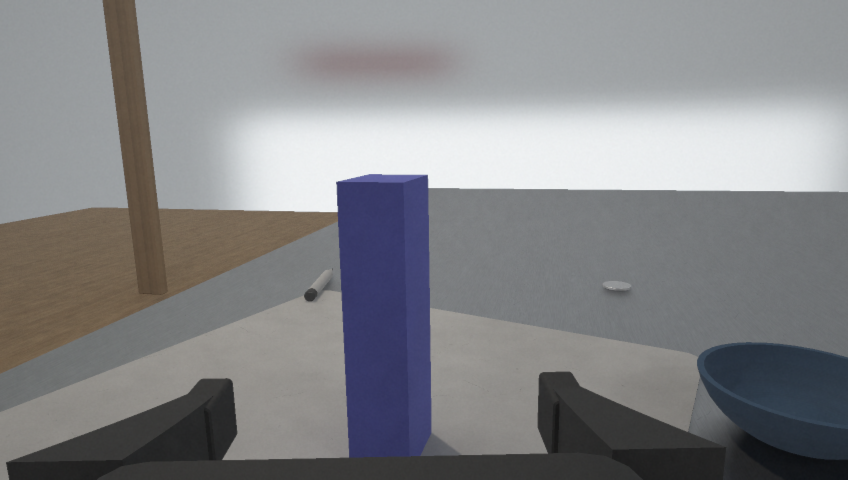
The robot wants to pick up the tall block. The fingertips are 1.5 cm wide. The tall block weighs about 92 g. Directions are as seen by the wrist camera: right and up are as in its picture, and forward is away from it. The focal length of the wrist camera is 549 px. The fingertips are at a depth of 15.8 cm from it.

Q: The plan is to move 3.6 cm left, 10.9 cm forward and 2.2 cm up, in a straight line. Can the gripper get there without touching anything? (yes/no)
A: no

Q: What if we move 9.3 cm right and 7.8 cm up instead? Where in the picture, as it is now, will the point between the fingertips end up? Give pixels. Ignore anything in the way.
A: [709, 134]

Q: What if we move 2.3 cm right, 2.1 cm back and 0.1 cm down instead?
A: [474, 431]

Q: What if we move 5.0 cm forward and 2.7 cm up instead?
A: [395, 294]

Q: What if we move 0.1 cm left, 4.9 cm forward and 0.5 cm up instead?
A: [393, 352]
